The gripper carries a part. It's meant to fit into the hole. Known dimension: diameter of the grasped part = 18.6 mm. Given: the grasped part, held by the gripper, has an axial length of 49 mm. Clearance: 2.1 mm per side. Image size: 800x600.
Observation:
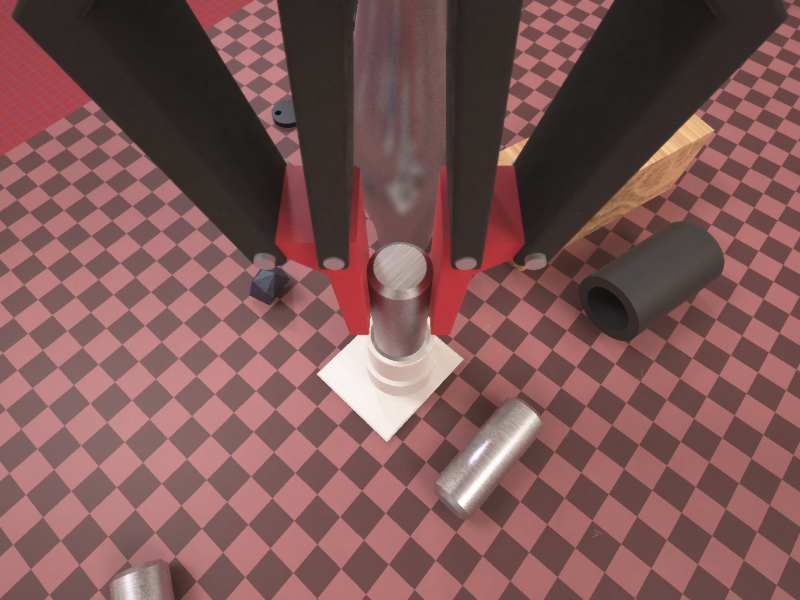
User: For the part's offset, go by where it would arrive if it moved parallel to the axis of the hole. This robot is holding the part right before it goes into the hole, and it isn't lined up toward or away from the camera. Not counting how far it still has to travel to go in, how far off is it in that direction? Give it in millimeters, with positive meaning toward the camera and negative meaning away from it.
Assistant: +4.1 mm

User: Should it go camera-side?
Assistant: No.

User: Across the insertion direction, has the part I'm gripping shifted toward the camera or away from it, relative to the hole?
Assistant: It has shifted toward the camera.
